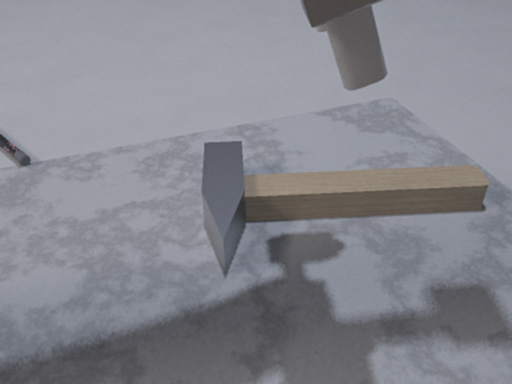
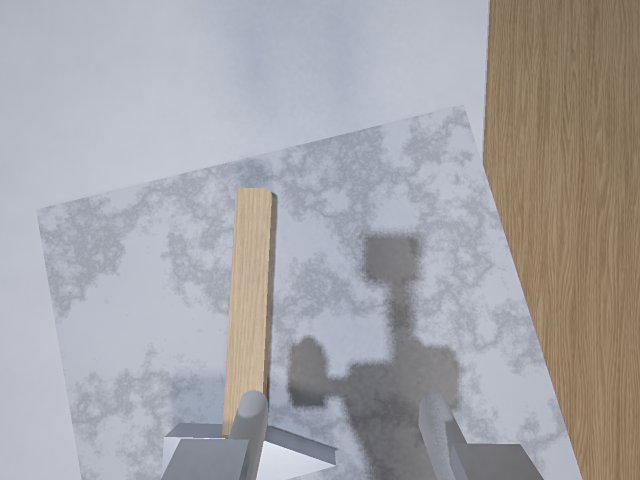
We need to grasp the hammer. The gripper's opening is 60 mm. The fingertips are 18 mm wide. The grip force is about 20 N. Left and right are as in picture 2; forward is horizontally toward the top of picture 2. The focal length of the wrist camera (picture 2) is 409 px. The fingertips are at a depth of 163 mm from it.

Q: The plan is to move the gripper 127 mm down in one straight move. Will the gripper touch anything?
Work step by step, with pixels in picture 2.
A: Path of the gripper's tip: (343, 411) to (333, 359)
Height above the table: 141 mm to 14 mm
Nothing is in the way.
Answer: No

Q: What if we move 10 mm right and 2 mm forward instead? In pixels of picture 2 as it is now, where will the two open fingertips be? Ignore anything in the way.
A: (293, 404) and (443, 407)
